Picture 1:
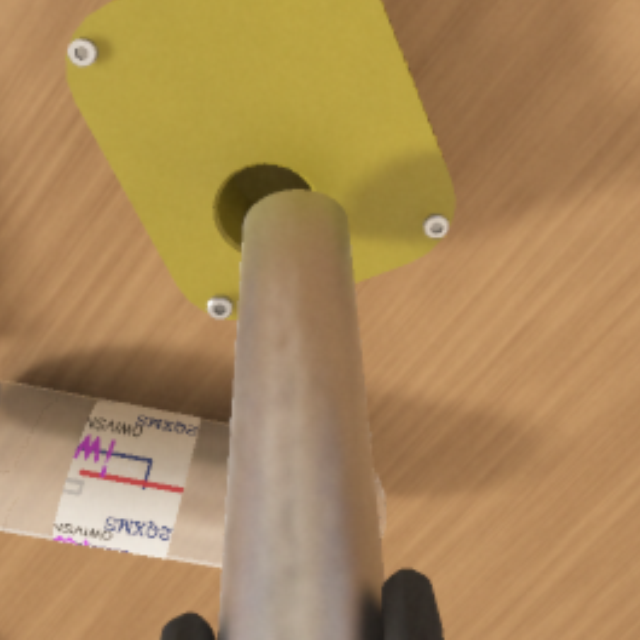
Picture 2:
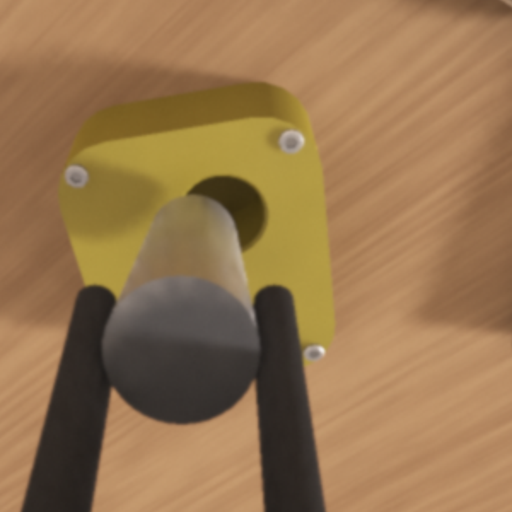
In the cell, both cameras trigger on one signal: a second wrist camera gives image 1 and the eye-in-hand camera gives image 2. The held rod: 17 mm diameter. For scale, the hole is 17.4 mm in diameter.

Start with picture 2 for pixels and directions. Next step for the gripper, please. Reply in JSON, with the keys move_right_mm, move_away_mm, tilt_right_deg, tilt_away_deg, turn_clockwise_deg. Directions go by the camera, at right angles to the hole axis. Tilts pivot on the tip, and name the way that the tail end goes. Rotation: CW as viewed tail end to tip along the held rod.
{"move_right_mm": 5.8, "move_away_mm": -0.5, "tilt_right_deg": 0, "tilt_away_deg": 19, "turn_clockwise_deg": 0}
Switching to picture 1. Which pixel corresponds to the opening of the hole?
(267, 211)
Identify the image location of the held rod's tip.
(296, 227)
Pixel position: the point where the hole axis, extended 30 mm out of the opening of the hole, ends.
(245, 322)
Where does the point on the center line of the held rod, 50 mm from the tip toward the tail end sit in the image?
(304, 601)
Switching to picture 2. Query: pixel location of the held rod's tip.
(192, 239)
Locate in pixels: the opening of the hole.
(222, 217)
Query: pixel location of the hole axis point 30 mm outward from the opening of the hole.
(223, 300)
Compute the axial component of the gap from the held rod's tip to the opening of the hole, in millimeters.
8.3 mm
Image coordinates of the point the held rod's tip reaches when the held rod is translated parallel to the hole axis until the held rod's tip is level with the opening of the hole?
(193, 218)
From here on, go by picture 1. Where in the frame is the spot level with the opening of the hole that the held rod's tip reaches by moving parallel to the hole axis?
(299, 202)
